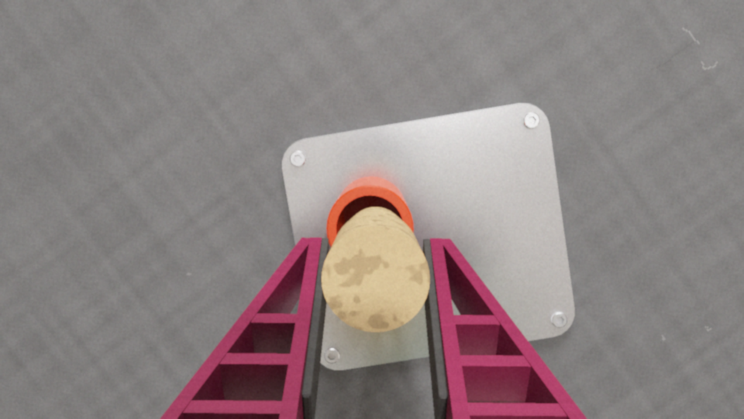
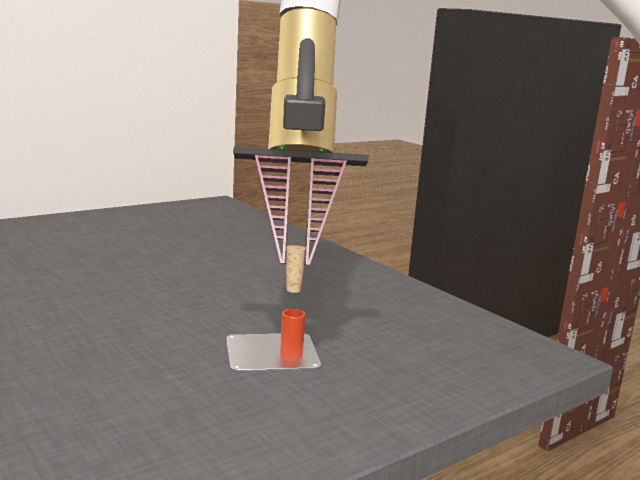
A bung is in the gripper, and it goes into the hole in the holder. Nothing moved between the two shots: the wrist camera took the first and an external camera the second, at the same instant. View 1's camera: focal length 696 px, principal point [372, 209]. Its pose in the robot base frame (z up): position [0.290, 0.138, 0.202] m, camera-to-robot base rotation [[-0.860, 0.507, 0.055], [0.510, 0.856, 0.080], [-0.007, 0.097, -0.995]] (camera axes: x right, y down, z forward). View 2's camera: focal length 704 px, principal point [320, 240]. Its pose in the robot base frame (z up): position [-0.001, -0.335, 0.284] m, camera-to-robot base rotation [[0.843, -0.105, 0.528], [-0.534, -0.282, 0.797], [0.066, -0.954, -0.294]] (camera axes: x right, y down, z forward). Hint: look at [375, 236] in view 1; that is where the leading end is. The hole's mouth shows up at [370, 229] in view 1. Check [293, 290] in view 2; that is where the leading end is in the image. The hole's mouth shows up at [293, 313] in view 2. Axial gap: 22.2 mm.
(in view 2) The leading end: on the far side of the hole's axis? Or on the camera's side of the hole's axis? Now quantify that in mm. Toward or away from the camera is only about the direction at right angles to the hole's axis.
1.4 mm to the camera's side
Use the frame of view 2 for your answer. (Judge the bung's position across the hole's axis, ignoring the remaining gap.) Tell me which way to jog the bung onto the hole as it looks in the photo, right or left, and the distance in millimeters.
Right, 1.3 millimeters
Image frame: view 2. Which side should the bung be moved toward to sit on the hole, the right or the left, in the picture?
right
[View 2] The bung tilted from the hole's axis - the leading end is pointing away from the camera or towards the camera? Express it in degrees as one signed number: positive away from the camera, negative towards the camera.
-2
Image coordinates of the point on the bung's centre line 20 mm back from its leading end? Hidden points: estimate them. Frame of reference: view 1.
[375, 255]
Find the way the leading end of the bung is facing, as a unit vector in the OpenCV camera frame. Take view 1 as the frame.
[0.00, -0.13, 0.99]
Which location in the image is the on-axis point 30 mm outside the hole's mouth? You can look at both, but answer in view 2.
[295, 281]
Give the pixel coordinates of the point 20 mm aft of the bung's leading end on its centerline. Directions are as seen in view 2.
[294, 268]
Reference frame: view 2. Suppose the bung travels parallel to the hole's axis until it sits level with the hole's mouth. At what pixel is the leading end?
[292, 313]
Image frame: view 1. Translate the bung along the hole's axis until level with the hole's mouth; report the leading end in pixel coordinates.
[375, 223]
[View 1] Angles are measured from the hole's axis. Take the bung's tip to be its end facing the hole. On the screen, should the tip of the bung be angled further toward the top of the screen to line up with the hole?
No
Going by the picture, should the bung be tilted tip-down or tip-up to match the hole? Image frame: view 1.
tip-down
